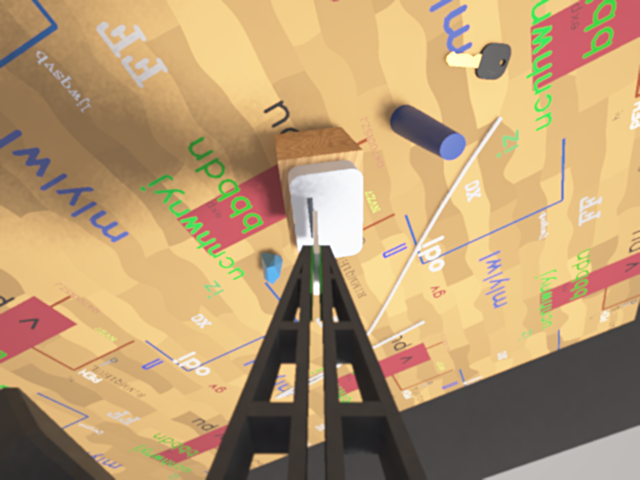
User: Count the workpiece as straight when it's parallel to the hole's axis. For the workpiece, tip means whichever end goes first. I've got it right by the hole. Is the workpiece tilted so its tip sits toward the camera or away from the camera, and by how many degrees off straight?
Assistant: Tip toward the camera, 2°
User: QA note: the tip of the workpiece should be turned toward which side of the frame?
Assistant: Left
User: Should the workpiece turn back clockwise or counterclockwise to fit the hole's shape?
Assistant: counterclockwise
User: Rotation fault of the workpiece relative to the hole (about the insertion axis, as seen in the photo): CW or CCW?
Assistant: CW
